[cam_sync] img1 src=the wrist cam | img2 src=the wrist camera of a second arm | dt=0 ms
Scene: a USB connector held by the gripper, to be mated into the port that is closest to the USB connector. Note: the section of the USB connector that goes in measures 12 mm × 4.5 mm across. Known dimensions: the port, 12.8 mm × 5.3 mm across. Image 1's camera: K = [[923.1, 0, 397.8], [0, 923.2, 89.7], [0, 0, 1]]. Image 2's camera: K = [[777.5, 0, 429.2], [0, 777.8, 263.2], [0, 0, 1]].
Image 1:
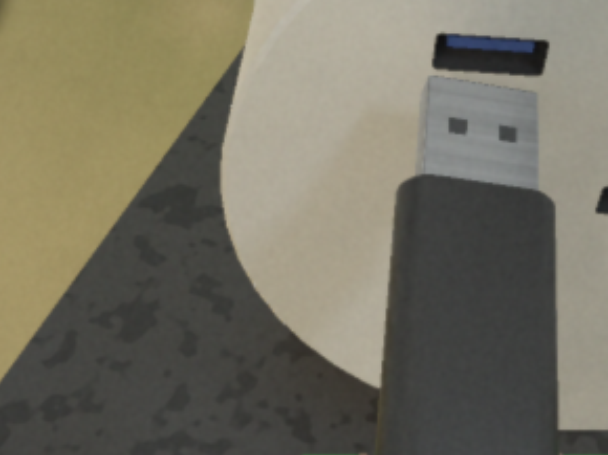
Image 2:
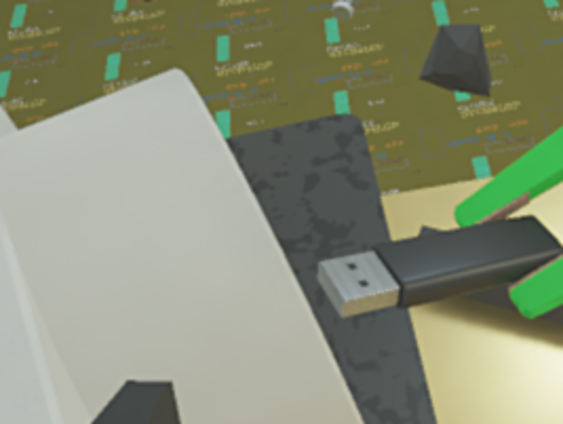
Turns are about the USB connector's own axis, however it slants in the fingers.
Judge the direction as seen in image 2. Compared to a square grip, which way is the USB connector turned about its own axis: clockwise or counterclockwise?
Counterclockwise

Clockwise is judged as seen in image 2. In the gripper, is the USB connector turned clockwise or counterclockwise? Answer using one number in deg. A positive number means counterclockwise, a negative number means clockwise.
11.0

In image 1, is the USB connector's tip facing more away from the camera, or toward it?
Away

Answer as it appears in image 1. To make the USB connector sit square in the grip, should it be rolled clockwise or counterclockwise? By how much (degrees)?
Counterclockwise, 11.0°

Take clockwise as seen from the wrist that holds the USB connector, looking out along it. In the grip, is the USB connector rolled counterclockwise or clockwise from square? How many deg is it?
Clockwise, 11.0°
